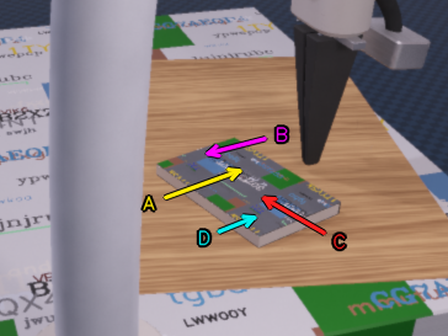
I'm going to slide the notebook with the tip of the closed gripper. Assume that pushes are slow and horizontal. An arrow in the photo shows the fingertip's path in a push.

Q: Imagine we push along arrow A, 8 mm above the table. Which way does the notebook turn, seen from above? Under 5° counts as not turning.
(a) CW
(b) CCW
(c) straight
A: a

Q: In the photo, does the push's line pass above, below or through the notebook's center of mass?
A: Above it

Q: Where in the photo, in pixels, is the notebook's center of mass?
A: [245, 187]

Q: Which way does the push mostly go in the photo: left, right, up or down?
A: right

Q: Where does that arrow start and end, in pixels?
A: From [165, 197] to [239, 170]
